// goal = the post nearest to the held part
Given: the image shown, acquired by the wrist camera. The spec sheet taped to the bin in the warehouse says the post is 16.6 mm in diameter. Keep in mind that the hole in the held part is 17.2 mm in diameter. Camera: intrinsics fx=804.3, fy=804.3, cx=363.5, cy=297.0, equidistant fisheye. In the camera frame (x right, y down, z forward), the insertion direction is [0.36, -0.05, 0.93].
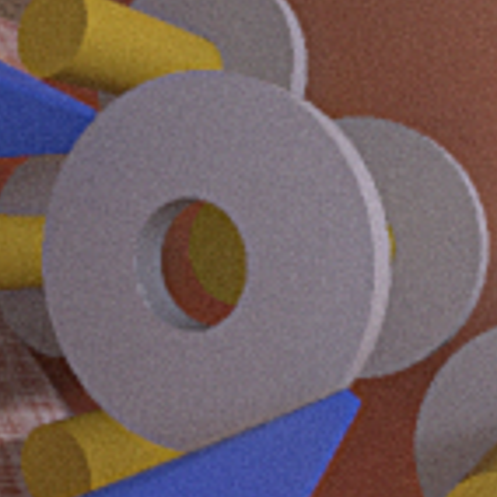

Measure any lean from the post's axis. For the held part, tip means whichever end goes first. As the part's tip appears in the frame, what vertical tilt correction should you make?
Tip tilted down
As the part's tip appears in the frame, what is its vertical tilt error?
Tip tilted up
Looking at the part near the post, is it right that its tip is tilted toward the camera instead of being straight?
No
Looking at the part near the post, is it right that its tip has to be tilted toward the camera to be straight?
Yes
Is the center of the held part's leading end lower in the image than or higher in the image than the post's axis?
lower
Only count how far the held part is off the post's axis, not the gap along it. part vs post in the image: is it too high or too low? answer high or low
low
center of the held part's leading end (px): (213, 262)
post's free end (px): (238, 246)
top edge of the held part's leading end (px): (211, 78)
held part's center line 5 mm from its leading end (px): (194, 264)
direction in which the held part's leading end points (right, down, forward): [0.32, -0.09, 0.94]
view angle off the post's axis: 30.0 degrees
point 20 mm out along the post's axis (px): (155, 245)
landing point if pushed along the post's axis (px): (235, 261)
